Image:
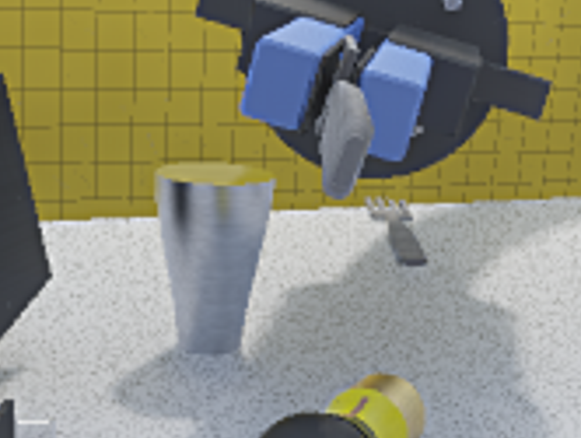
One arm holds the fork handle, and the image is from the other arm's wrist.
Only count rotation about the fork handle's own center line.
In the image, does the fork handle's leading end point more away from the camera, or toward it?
Toward
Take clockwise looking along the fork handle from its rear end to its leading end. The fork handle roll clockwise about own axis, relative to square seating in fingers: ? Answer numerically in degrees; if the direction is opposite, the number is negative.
-4.4
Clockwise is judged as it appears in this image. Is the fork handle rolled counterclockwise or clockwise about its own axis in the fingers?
Clockwise
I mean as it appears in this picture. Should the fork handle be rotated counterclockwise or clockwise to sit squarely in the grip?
Counterclockwise
